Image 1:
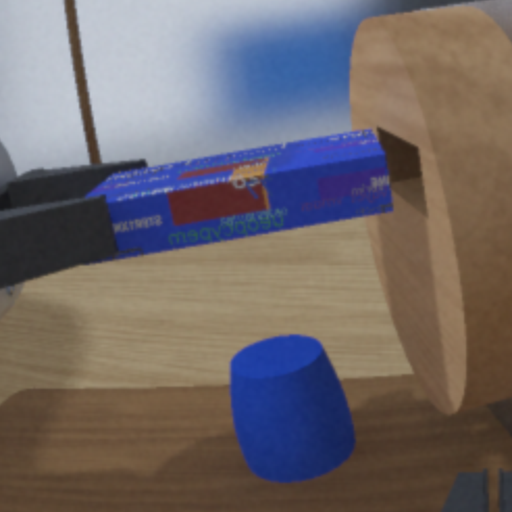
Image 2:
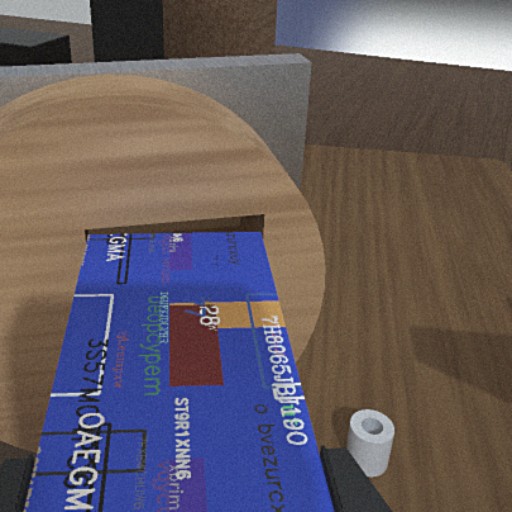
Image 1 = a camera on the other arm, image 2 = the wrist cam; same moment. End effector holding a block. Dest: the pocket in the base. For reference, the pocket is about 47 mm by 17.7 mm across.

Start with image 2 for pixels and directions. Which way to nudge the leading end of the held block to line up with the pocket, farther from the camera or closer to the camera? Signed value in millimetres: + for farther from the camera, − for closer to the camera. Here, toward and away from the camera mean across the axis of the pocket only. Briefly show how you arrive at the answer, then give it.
Image 2: tip at [175, 256], pocket at [177, 250]
Image 1: tip at [381, 165], pocket at [399, 167]
Let g be the gap along the axis, d the offset away from image 2's camera, and s the offset to the right in image 2
s ≈ -0.9 mm
In image 2 it looks 1.3 mm out along the axis: 0.54 g + 0.84 d = 1.3
In image 1 it looks 4.7 mm out along the axis: 0.98 g - 0.21 s = 4.7
Solving: g = 4.6 mm, d = -1.4 mm
Final answer: +1.4
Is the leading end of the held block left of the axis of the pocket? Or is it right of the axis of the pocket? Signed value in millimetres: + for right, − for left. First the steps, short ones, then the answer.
Tip at [175, 256], pocket at [177, 250]
Gap along the axis ≈ 4.6 mm
Pushed straight in, it lands at [172, 247]
Its miss has a component of 3.3 px left
Scale that way ≈ 3.78 px/mm
Offset = 3.3 / 3.78 = 0.9 mm
Final answer: -0.9
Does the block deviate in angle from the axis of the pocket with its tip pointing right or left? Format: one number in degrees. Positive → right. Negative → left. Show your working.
Tip at [175, 256]
50 mm back along its center line: [177, 402]
If it were straight, that would be at [213, 399]
The difference has a component of 35.2 px left
At about 5.42 px/mm, that's 35.2 / 5.42 = 6.5 mm
Its rear end leans asin(6.5 / 50) = 7° that way, so its tip points right
Final answer: +7
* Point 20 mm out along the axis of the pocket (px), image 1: [326, 182]
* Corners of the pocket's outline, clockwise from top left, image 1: [376, 125], [418, 146], [428, 219], [385, 184]
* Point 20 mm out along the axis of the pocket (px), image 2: [189, 295]
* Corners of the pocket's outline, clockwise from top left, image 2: [84, 229], [264, 214], [261, 269], [90, 287]
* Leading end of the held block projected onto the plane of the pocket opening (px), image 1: [398, 162]
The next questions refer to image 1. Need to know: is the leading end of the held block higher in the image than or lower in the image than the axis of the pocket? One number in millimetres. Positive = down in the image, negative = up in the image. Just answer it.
-1.4
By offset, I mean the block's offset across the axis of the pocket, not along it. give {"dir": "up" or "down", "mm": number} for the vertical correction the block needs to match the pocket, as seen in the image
{"dir": "down", "mm": 1.4}
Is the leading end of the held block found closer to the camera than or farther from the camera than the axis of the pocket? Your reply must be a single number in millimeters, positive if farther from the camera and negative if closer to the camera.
+0.9
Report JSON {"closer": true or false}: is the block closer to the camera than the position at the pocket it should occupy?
{"closer": false}
